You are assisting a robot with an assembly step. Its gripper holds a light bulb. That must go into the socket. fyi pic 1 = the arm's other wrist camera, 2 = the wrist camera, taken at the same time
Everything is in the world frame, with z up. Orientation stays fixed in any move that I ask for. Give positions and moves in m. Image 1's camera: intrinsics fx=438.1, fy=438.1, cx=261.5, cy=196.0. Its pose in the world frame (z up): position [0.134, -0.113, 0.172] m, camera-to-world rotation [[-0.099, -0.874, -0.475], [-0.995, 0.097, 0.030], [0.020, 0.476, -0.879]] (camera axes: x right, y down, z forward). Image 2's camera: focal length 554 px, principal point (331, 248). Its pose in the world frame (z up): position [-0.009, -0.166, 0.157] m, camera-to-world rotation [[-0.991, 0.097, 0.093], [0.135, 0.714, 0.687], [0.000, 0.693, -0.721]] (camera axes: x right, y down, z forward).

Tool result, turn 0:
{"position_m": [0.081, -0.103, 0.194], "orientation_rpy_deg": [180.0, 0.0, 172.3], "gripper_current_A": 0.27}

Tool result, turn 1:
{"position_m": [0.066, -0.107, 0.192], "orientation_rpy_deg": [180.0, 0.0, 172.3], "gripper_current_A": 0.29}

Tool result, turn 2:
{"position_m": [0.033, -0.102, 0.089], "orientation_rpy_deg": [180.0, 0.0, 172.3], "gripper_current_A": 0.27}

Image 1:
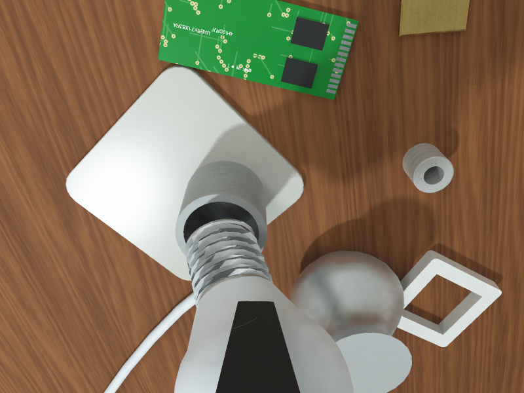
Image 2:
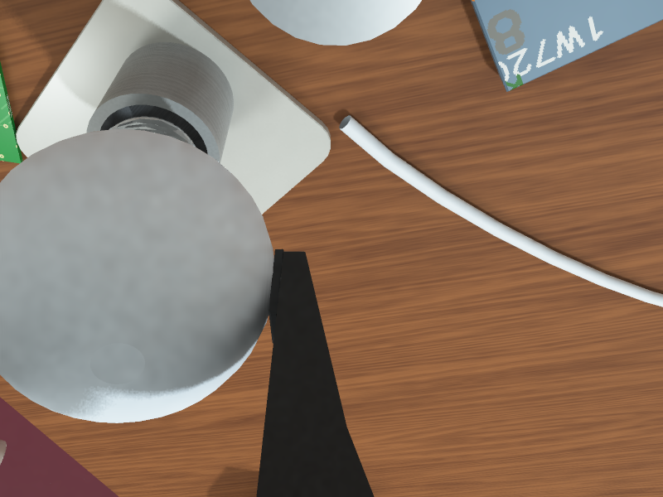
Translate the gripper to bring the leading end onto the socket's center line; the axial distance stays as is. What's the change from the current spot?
[0.000, 0.000, 0.000]
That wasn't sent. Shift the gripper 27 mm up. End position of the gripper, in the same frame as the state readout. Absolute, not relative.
[0.033, -0.102, 0.116]
